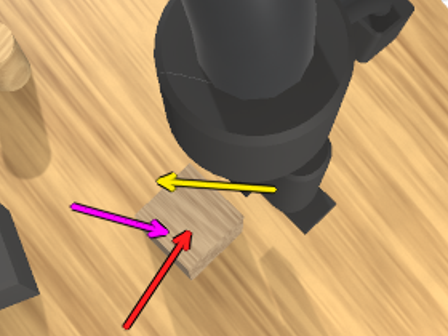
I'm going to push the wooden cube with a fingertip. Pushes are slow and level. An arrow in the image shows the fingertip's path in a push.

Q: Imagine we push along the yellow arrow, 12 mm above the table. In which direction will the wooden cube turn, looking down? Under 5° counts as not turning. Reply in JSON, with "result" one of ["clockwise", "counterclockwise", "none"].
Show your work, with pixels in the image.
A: The push goes from (273, 189) to (160, 181).
In the image, it goes mostly left.
The center of mass is at (190, 224).
The push's line passes above the center of mass.
Pushing left, above the center of mass, turns it counterclockwise.
Answer: {"result": "counterclockwise"}
